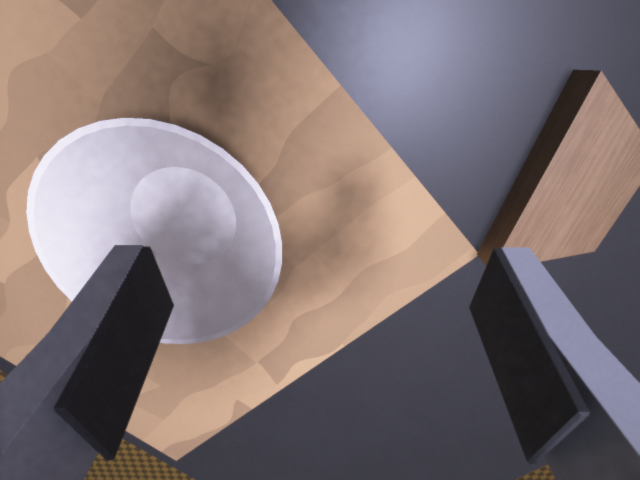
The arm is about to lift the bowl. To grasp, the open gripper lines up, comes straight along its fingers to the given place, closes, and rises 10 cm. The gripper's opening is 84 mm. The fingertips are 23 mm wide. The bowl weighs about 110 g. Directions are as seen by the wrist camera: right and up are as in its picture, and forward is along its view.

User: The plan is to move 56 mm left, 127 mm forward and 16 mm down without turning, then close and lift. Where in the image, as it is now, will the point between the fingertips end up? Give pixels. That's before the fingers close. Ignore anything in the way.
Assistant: [229, 283]

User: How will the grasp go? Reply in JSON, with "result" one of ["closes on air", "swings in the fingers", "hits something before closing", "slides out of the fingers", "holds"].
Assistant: {"result": "swings in the fingers"}

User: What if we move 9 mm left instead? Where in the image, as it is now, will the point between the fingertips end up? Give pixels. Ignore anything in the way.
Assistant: [289, 278]

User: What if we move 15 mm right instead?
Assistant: [376, 278]

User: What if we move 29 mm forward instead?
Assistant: [321, 270]

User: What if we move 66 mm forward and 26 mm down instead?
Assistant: [320, 320]

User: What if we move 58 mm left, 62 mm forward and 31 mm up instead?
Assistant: [186, 192]

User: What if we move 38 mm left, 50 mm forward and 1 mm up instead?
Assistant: [225, 263]

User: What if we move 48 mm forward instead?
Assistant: [320, 265]

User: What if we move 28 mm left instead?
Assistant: [218, 278]
